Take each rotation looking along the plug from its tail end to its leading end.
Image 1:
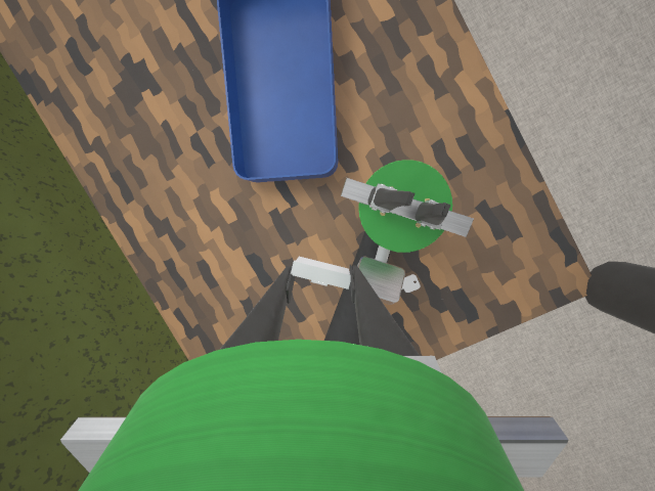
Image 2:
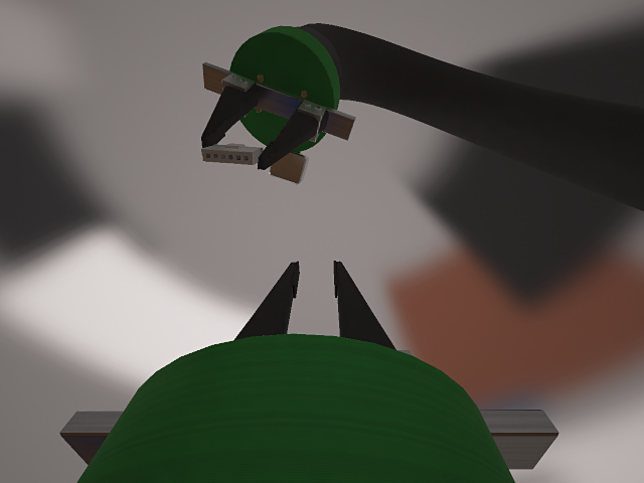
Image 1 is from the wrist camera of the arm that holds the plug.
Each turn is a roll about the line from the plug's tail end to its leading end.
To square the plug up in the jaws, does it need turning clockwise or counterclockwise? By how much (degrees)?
15° counterclockwise

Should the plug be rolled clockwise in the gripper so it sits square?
No
